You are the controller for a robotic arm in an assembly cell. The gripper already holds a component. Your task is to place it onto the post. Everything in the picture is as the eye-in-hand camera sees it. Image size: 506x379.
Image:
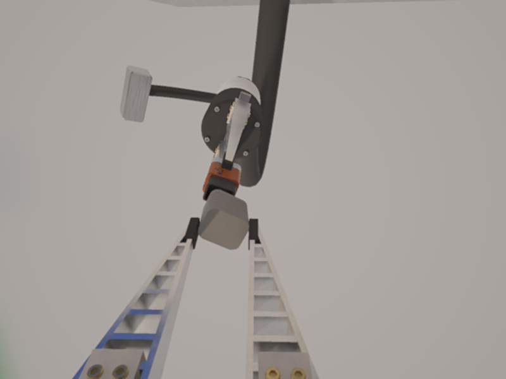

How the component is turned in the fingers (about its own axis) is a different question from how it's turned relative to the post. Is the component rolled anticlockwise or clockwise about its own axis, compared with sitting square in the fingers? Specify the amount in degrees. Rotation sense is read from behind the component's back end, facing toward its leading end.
27 degrees clockwise
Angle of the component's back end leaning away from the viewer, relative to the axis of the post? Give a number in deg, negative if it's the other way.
-9
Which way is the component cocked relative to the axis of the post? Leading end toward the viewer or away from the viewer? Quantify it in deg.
9 degrees away
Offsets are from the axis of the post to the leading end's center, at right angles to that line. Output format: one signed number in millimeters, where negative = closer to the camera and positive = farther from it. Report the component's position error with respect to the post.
1.6
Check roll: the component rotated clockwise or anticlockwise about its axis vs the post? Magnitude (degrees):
7 degrees clockwise
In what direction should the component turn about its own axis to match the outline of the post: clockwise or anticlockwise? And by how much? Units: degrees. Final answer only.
7 degrees anticlockwise
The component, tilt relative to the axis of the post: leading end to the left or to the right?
left
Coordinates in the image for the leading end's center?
(225,208)
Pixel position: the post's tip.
(219,195)
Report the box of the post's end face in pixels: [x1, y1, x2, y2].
[201, 181, 236, 208]
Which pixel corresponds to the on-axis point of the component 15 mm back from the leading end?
(224,218)
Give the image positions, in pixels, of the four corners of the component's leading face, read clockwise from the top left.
(213,186), (249,203), (235,228), (200,213)
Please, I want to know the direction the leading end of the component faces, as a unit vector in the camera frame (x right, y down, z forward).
[-0.06, -0.37, 0.93]
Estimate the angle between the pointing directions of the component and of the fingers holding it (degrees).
9
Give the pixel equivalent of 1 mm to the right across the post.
1.5
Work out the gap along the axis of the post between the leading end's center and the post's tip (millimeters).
11.4
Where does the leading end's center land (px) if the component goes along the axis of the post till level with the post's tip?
(226,199)
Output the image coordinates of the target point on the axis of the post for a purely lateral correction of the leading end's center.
(217,204)
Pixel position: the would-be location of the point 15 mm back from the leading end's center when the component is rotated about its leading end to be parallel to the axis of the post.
(222,221)
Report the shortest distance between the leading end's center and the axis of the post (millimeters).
5.7
